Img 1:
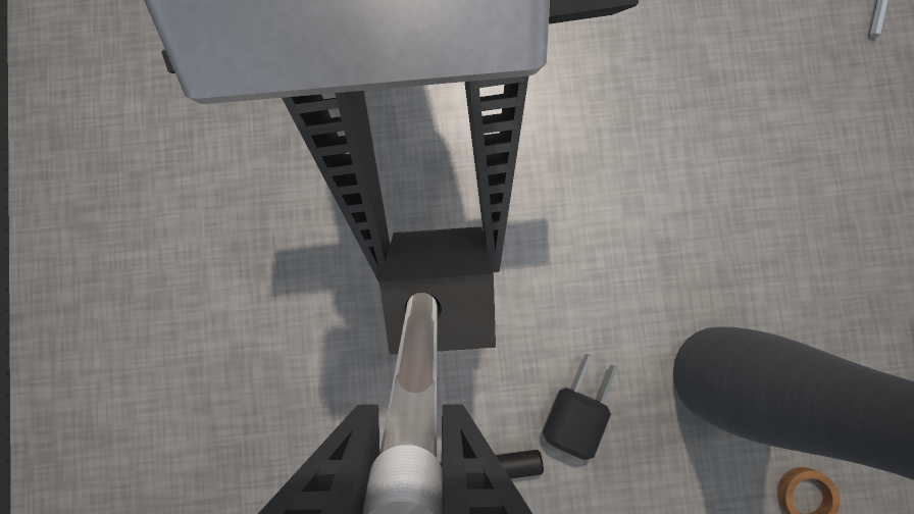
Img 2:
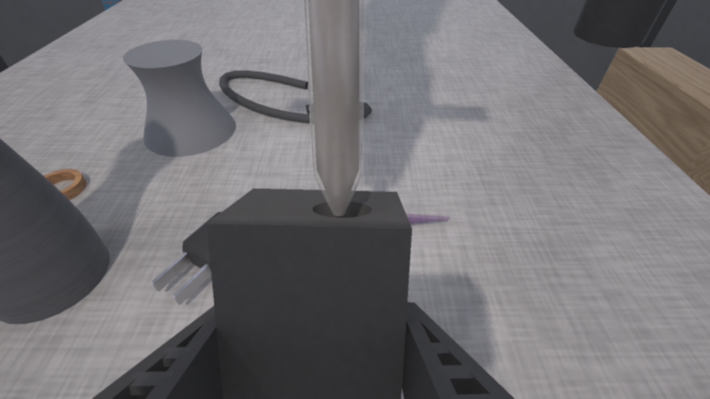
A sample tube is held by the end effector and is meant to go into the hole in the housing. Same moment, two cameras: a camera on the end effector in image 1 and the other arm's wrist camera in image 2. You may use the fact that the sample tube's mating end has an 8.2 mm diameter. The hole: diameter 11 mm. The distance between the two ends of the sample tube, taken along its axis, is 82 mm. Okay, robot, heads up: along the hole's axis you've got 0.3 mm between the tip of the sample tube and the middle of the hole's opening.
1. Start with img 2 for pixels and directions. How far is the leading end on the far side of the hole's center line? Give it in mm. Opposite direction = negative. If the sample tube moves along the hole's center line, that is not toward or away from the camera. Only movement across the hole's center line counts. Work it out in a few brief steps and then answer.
Img 2: leading end at (338, 213), hole at (342, 208)
Img 1: leading end at (422, 297), hole at (422, 309)
Let g be the gap along the axis, d the offset away from img 2's camera, and s the offset to the right in img 2
s ≈ -0.6 mm
In img 2 it looks -0.9 mm out along the axis: 0.96 g + 0.28 d = -0.9
In img 1 it looks -3.4 mm out along the axis: 0.49 g + 0.85 d + 0.18 s = -3.4
Solving: g = 0.2 mm, d = -4.0 mm
Answer: -4.0
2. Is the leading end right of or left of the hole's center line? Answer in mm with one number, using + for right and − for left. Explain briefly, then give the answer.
Leading end at (338, 213), hole at (342, 208)
Gap along the axis ≈ 0.3 mm
Pushed straight in, it lands at (338, 215)
Its miss has a component of 3.2 px left
Scale that way ≈ 5.57 px/mm
Offset = 3.2 / 5.57 = 0.6 mm
Answer: -0.6
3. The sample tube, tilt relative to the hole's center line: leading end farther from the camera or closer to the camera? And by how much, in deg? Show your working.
If it were straight, the sample tube would be seen about 73° from end-on
It's seen about 65° from end-on
Its rear end leans 73 - 65 = 8° closer to the camera, so its leading end points farther from the camera
Answer: Farther, 8°
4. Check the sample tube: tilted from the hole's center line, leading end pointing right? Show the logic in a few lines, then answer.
Leading end at (338, 213)
30 mm back along its center line: (334, 20)
If it were straight, that would be at (340, 25)
The difference has a component of 6.0 px left
At about 6.84 px/mm, that's 6.0 / 6.84 = 0.9 mm
Its rear end leans asin(0.9 / 30) = 2° that way, so its leading end points right
Answer: Yes
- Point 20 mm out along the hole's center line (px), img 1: (419, 348)
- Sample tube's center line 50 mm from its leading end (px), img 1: (414, 390)
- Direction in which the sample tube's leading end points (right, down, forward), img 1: [-0.04, -0.25, 0.97]
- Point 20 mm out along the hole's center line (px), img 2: (343, 96)
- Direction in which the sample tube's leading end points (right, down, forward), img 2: [0.00, 0.92, 0.39]
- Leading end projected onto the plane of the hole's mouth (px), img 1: (422, 297)
